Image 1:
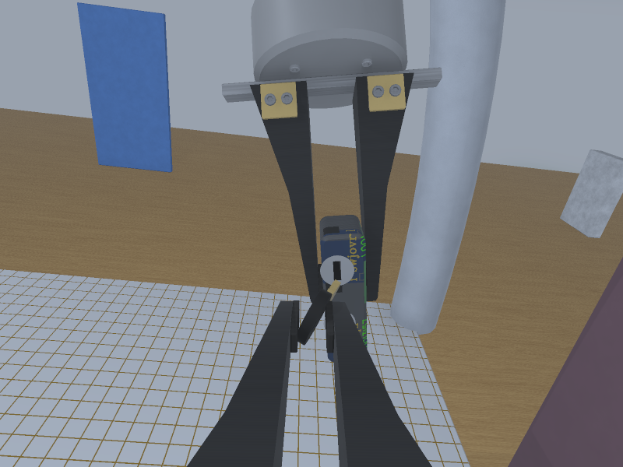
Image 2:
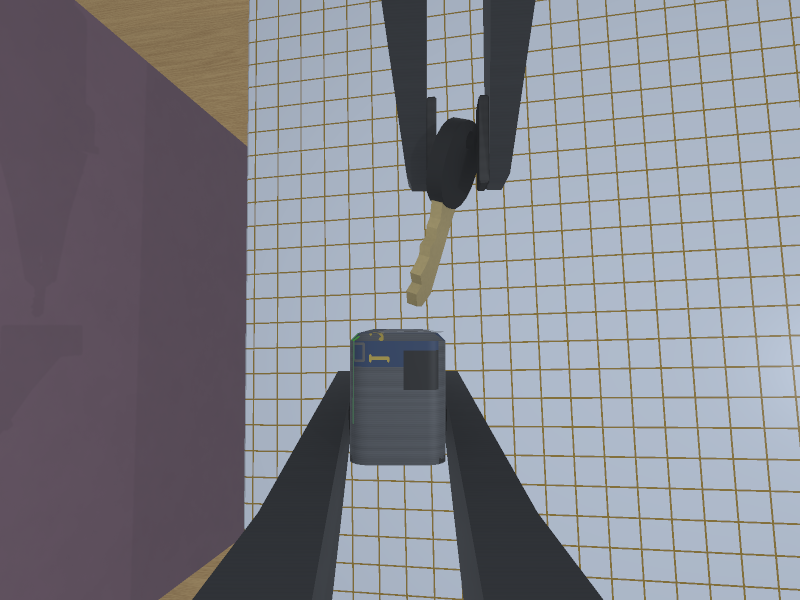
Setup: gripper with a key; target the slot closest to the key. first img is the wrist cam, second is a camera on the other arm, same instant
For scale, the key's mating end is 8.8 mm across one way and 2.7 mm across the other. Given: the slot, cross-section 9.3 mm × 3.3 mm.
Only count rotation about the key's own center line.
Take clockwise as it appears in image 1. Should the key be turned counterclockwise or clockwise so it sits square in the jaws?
Counterclockwise
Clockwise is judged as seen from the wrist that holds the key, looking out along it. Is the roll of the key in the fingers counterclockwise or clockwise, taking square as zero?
Clockwise
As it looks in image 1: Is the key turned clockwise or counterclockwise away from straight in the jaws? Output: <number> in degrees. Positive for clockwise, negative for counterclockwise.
24
